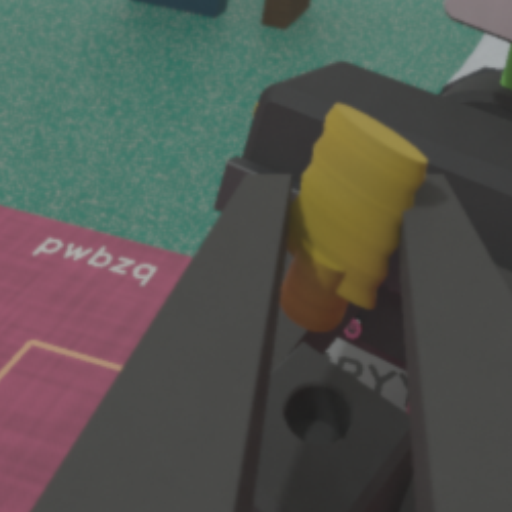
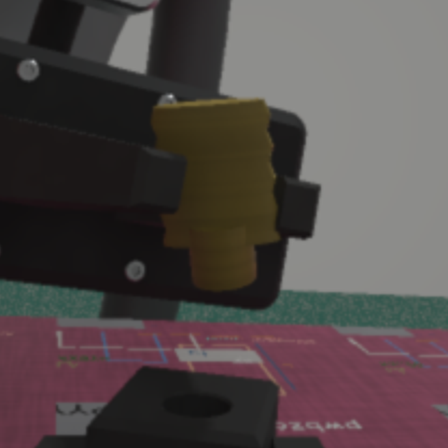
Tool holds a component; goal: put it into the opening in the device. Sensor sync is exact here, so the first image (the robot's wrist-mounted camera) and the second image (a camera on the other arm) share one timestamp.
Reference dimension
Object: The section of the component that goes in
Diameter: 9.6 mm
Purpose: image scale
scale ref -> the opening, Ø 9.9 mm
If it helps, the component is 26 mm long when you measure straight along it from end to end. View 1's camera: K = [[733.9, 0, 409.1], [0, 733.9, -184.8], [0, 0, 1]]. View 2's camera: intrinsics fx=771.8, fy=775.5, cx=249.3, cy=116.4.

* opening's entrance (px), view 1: (319, 411)
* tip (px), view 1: (309, 307)
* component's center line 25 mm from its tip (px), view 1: (376, 141)
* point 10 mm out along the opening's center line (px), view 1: (331, 346)
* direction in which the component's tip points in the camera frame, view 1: [-0.37, 0.93, -0.04]
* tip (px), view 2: (224, 279)
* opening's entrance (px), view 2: (196, 403)
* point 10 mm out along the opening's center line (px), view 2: (201, 333)
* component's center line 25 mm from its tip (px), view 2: (209, 112)
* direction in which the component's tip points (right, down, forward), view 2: [0.08, 0.99, 0.14]
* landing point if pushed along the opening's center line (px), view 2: (216, 395)
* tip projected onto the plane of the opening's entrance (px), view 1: (289, 421)
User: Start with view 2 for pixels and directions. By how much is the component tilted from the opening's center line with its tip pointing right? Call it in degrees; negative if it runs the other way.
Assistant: 9.2
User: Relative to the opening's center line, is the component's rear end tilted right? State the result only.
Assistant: no
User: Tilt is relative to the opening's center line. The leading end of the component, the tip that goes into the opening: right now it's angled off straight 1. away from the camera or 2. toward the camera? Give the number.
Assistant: 1
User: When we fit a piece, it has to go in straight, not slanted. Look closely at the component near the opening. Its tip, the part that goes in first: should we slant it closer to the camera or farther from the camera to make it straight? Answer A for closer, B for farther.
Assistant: A
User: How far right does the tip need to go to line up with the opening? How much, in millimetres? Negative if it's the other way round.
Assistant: -2.9
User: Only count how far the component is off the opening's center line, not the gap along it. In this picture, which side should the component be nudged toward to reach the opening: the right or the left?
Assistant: It should be nudged toward the left.
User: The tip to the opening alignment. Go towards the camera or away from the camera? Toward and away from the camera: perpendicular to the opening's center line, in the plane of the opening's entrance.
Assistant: towards
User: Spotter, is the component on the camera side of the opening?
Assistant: No
